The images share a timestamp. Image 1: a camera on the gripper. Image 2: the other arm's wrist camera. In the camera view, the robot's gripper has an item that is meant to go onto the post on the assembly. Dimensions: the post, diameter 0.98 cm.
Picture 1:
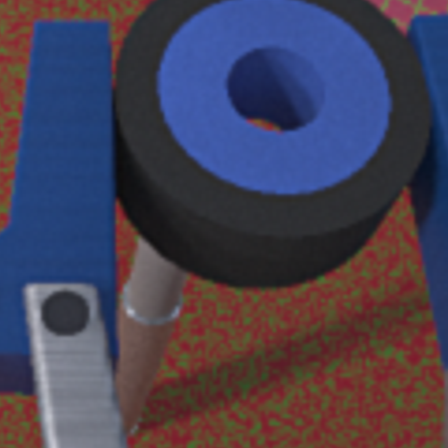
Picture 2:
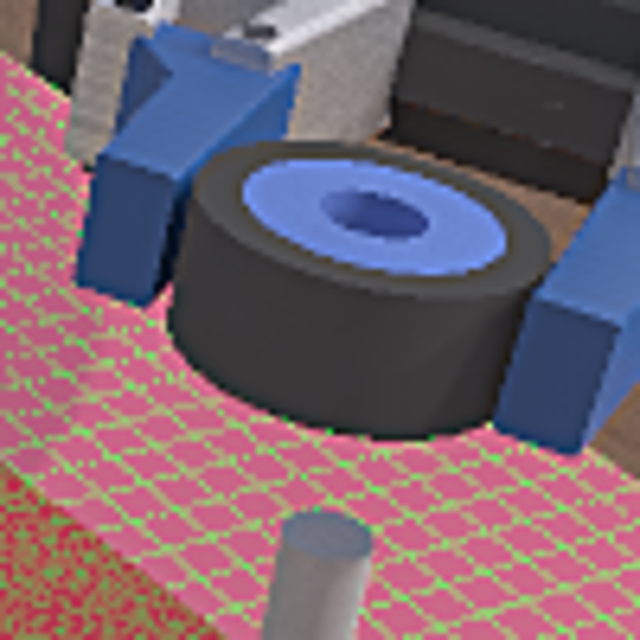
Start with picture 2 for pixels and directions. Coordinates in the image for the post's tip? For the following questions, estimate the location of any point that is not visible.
(328, 535)
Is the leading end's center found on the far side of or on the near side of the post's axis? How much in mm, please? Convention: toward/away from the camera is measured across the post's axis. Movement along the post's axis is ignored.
far side, 10.1 mm
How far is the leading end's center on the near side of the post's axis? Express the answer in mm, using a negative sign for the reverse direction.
-10.1
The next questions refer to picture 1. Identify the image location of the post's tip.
(191, 156)
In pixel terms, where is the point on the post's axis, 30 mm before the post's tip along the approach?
(225, 26)
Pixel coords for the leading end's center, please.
(252, 157)
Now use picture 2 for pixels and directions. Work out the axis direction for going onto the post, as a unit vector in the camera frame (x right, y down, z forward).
[-0.10, 0.84, 0.53]
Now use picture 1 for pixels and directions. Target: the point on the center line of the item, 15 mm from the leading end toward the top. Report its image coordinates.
(274, 93)
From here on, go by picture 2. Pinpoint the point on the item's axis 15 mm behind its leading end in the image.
(371, 224)
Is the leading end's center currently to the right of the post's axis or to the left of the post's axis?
left
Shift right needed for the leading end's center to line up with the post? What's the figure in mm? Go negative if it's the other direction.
2.9
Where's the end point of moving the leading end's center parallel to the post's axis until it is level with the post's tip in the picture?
(312, 481)
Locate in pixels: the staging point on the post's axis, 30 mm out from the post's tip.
(386, 276)
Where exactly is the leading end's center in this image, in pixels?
(338, 356)
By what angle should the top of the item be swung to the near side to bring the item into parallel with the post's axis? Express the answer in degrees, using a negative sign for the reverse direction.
2
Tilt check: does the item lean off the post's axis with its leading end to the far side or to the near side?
near side
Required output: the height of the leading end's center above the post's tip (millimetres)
15.2 mm
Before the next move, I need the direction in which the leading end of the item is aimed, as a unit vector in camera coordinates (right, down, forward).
[-0.14, 0.85, 0.51]
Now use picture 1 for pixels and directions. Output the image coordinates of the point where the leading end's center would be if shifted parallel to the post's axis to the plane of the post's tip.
(231, 212)
